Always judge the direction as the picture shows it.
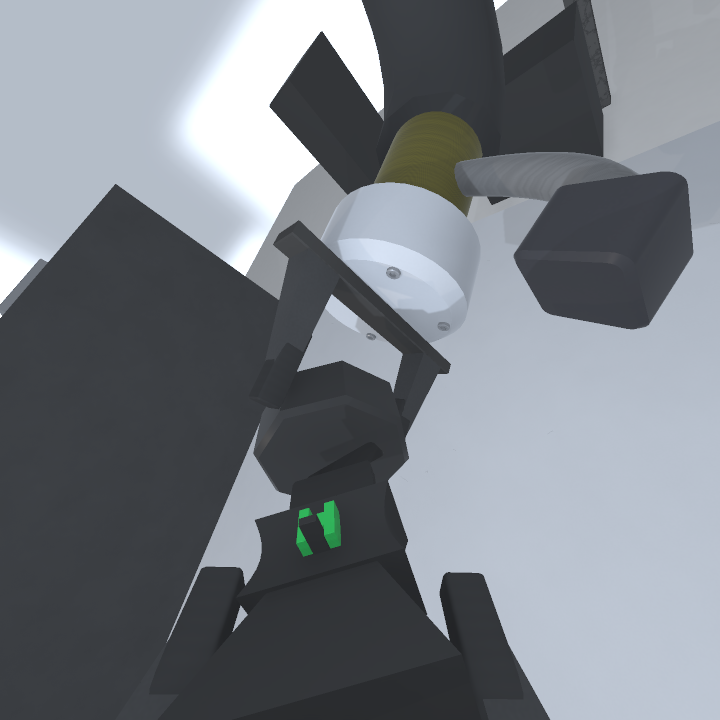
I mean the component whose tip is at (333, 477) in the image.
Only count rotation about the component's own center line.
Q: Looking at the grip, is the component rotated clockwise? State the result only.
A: no
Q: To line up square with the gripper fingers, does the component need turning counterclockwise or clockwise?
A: clockwise
